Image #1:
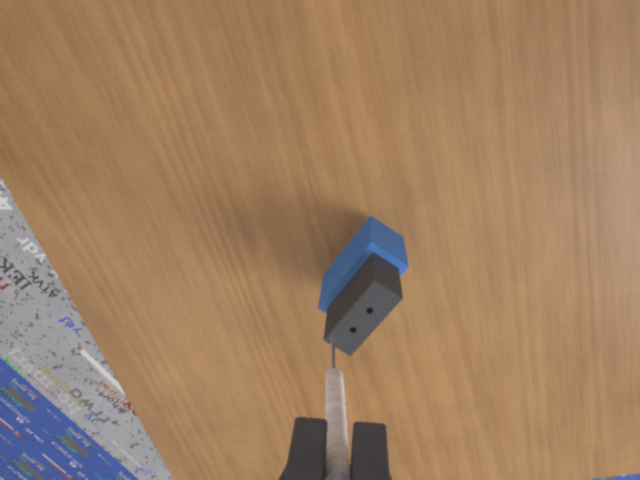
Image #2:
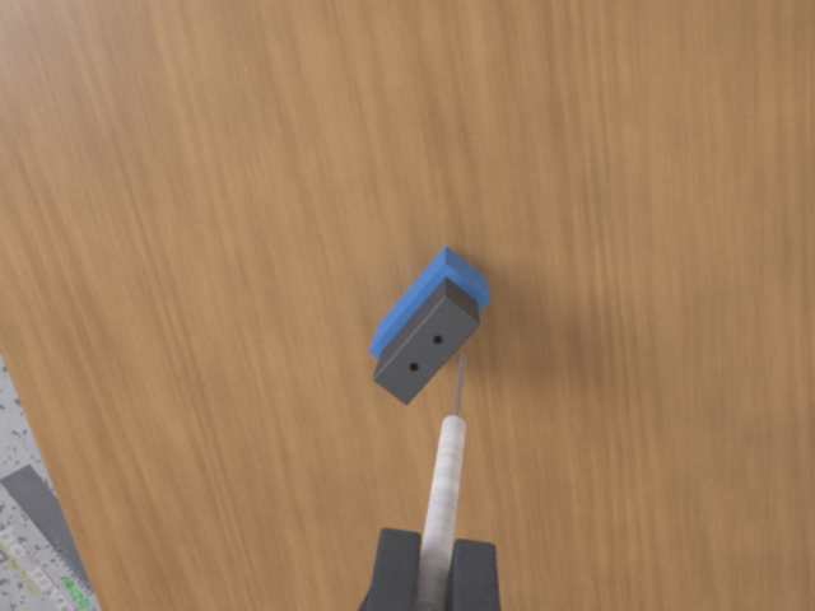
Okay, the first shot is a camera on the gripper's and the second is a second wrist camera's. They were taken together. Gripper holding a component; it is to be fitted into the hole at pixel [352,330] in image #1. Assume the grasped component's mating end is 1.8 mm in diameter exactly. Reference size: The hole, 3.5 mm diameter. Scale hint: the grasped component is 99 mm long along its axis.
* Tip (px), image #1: x=332, y=336
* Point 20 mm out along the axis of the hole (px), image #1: x=352, y=357
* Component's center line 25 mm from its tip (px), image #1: x=333, y=360
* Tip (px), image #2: x=464, y=351
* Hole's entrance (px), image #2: x=438, y=339
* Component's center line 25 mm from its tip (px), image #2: x=458, y=396
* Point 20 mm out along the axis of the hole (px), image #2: x=436, y=360
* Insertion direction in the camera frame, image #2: [0.07, -0.28, 0.96]
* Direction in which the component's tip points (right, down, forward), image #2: [0.16, -0.49, 0.86]
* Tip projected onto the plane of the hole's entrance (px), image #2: x=464, y=344
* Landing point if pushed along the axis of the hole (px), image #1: x=333, y=327
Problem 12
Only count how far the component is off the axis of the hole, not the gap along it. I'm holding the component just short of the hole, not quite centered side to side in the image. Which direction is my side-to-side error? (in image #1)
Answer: Leftward.
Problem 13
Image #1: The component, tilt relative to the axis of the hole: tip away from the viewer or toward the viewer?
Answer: Away
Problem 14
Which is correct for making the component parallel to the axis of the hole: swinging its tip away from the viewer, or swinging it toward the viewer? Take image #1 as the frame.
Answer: Toward
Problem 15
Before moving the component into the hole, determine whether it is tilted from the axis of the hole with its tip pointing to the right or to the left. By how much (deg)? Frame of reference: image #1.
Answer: 4° left
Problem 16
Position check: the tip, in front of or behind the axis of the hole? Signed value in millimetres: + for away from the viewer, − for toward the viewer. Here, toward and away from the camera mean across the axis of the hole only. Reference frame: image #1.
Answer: -0.4
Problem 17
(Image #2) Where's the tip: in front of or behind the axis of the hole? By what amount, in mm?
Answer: 1.7 mm behind
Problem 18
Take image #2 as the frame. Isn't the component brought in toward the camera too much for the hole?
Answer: No
